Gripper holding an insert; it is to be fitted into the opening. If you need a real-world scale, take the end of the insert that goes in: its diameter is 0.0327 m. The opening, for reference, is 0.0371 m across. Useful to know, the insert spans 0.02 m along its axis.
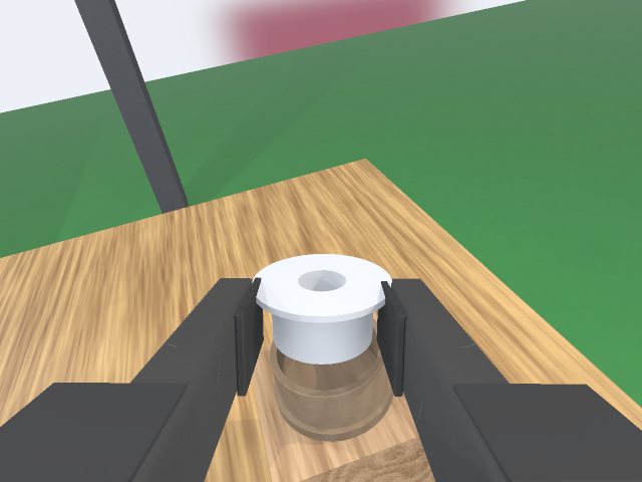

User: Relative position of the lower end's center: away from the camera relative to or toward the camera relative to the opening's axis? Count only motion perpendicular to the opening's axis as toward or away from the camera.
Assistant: Toward

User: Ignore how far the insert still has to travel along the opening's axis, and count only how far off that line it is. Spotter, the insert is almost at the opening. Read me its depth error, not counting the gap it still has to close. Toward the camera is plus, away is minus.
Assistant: +6 mm

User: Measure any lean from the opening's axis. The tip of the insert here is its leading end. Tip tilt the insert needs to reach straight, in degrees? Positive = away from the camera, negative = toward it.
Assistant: +14°

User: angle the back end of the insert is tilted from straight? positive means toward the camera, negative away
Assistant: -14°

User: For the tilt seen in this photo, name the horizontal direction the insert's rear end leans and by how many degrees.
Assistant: Right, 9°

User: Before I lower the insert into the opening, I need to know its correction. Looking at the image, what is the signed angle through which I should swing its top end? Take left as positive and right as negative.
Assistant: 9°
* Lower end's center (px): (322, 333)
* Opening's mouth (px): (327, 345)
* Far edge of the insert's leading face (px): (316, 309)
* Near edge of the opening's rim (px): (335, 389)
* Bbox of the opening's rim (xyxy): [276, 308, 378, 390]
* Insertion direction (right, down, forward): [0.13, 0.81, 0.57]
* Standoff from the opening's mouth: 13 mm
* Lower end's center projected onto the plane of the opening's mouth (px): (327, 358)
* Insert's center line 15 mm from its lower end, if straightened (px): (316, 300)
